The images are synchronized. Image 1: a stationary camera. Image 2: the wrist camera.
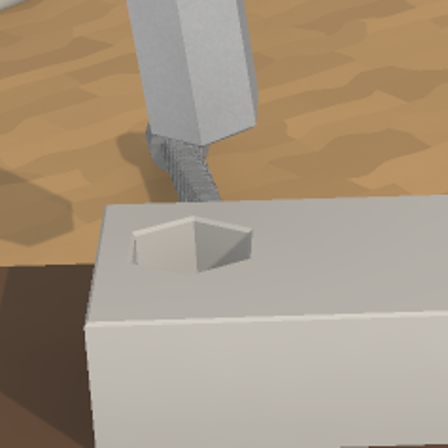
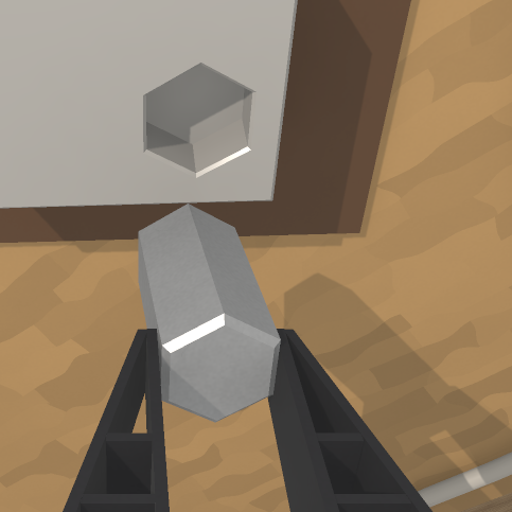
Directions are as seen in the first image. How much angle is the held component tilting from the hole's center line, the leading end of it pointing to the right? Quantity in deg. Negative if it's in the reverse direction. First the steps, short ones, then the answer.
Leading end at (206, 118)
20 mm back along its center line: (189, 21)
If it were straight, that would be at (198, 12)
The difference has a component of 10.0 px to the left
At about 5.73 px/mm, that's 10.0 / 5.73 = 1.7 mm
Its rear end leans asin(1.7 / 20) = 5° that way, so its leading end points to the right
So: 5

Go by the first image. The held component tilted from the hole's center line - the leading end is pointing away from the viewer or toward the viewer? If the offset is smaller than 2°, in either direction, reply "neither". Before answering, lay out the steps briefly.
Leading end at (206, 118)
20 mm back along its center line: (189, 21)
If it were straight, that would be at (198, 12)
The difference has a component of 6.9 px toward the viewer
At about 2.04 px/mm, that's 6.9 / 2.04 = 3.4 mm
Its rear end leans asin(3.4 / 20) = 10° that way, so its leading end points away from the viewer
So: Away

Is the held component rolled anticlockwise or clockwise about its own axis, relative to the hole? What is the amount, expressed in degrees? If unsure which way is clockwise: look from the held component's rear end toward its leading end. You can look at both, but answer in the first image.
Clockwise, 2°

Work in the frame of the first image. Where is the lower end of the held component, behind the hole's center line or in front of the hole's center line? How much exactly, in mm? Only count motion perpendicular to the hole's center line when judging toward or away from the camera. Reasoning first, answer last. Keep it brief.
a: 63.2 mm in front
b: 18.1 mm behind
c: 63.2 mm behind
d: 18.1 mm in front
The first image: leading end at (206, 118), hole at (190, 245)
The second image: leading end at (184, 251), hole at (198, 123)
Let g be the gap along the axis, d the offset away from the first image's camera, and s the offset to the right in the first image
s ≈ 4.4 mm
In the first image it looks 22.5 mm out along the axis: 0.91 g + 0.42 d = 22.5
In the second image it looks 23.6 mm out along the axis: 0.51 g + 0.86 d - 0.07 s = 23.6
Solving: g = 16.4 mm, d = 18.1 mm
So: b

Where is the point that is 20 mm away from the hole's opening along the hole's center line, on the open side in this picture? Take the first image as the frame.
(182, 140)

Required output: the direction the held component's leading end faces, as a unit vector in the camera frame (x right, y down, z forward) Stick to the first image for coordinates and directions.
[0.07, 0.75, 0.65]

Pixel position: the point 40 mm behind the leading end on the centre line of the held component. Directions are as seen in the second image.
(219, 370)

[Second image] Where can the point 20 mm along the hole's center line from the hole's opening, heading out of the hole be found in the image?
(206, 182)

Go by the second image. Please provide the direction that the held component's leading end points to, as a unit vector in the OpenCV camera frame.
[-0.07, -0.60, 0.80]

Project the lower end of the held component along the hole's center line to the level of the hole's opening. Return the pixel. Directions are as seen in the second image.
(180, 202)

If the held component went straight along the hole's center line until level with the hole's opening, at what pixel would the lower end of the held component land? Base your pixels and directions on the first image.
(211, 201)

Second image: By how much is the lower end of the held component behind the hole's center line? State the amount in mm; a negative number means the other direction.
17.9

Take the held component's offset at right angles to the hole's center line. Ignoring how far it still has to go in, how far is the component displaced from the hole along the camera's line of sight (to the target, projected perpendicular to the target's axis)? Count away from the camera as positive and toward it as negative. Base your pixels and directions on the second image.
+17.9 mm
